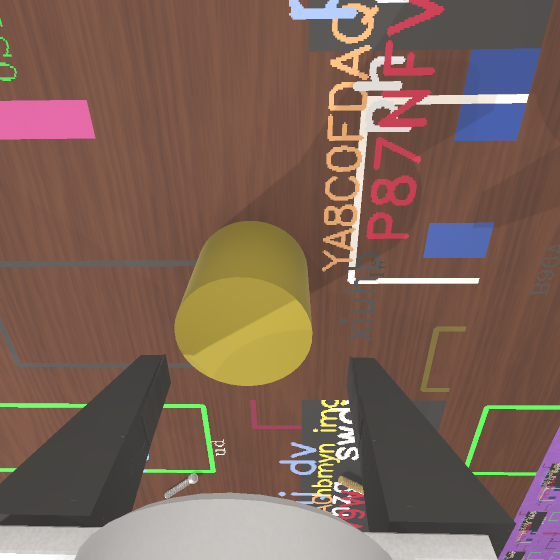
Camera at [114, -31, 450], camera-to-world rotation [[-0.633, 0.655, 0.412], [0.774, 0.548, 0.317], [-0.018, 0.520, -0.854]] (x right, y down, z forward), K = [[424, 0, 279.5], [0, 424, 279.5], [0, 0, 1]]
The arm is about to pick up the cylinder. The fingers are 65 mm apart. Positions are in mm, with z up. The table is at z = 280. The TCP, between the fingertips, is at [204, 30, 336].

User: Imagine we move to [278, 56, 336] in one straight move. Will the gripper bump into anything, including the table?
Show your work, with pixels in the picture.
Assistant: Path of the gripper's tip: [257, 369] to [203, 490]
Height above the table: 56 mm to 56 mm
Nothing is in the way.
Answer: No.

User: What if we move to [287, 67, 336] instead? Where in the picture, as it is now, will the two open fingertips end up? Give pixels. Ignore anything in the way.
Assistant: [144, 507] and [281, 509]

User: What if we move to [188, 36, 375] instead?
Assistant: [184, 444] and [422, 448]

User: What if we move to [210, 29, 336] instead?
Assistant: [158, 376] and [334, 378]

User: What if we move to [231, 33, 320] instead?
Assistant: [150, 381] and [303, 383]

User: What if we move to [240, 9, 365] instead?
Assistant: [31, 463] and [232, 467]

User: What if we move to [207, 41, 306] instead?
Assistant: [203, 337] and [352, 338]

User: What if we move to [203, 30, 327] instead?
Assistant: [174, 351] and [345, 353]
